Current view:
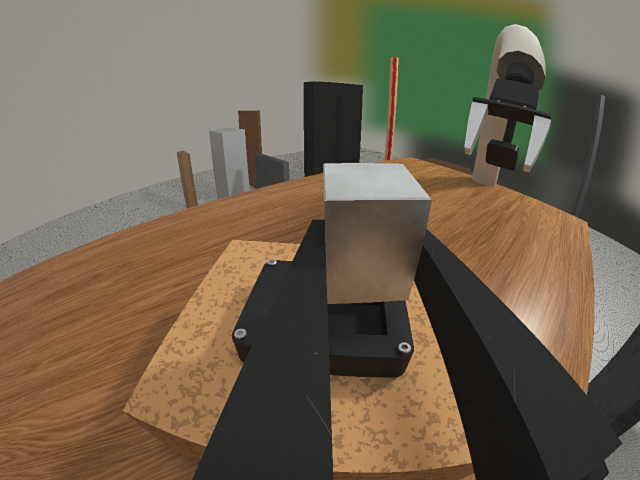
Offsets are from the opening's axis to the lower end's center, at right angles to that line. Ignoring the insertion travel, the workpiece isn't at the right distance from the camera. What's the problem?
It's too close to the camera.
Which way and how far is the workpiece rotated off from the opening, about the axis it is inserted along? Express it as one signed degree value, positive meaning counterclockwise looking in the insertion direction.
+6°
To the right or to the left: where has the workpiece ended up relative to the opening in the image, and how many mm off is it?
To the right, 3.5 mm
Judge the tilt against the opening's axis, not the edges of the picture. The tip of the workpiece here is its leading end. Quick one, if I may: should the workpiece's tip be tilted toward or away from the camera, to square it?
Toward
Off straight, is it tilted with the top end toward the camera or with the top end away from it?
Top toward
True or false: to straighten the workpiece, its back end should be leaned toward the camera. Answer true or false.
false
